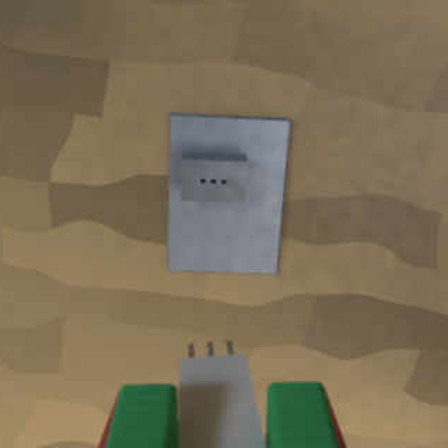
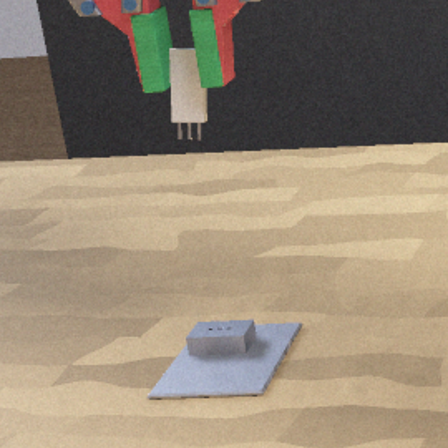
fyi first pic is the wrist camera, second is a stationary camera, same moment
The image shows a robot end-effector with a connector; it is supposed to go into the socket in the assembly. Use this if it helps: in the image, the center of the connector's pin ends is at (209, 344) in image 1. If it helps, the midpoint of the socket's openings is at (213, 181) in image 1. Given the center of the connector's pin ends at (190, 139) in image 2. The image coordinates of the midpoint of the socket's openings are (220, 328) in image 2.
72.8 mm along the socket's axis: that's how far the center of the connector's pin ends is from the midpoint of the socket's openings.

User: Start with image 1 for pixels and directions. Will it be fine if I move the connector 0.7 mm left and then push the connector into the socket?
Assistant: No. Swing the connector's rear end 5.0° left and 8.4° away from the camera, pivoting on its tip. Roll it 2.6° clockwise, as seen from its rear end. Then make that move, and guide it straight in.
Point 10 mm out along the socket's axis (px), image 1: (212, 194)
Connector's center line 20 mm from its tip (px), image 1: (219, 431)
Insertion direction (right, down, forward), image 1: [-0.02, -0.26, 0.96]
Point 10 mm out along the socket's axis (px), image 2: (216, 303)
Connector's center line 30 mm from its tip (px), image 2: (187, 54)
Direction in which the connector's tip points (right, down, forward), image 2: [0.00, 0.98, 0.21]
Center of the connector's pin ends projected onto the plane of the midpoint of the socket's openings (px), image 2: (221, 328)
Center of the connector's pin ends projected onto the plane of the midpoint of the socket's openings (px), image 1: (215, 182)
